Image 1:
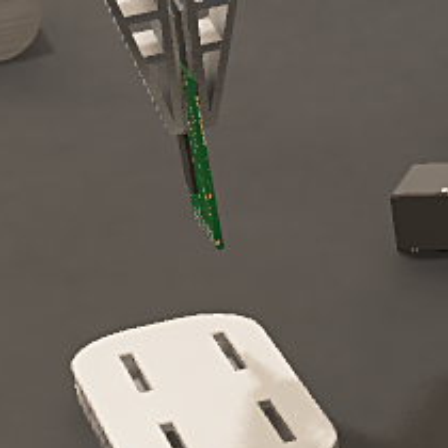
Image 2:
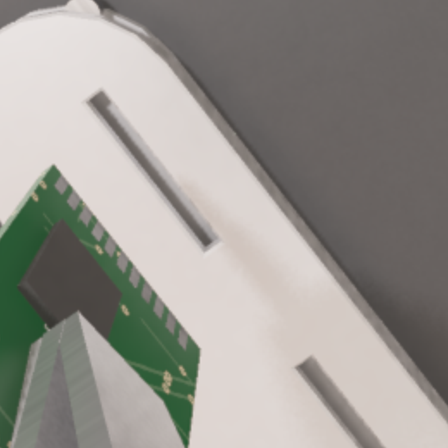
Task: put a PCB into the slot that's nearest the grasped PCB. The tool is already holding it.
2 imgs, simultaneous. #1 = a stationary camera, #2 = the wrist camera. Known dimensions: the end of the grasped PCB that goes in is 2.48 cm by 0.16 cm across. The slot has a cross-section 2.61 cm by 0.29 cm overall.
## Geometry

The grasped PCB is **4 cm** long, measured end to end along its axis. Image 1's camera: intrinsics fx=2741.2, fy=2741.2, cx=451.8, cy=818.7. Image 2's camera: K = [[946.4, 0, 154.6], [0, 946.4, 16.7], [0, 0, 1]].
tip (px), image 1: [209, 233]
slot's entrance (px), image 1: [229, 350]
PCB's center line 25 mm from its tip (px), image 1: [190, 129]
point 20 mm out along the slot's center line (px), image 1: [215, 270]
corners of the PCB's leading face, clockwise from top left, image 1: [194, 218], [200, 217], [224, 249], [217, 250]
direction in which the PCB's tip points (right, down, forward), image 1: [0.12, 0.84, 0.53]
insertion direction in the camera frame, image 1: [0.12, 0.84, 0.53]
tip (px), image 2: [122, 260]
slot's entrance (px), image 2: [153, 173]
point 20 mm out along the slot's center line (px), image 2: [133, 227]
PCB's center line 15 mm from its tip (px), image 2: [97, 328]
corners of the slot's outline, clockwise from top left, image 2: [85, 103], [101, 90], [220, 242], [204, 254]
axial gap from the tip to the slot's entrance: 29.1 mm
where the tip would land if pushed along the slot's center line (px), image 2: [153, 173]
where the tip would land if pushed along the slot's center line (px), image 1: [229, 350]
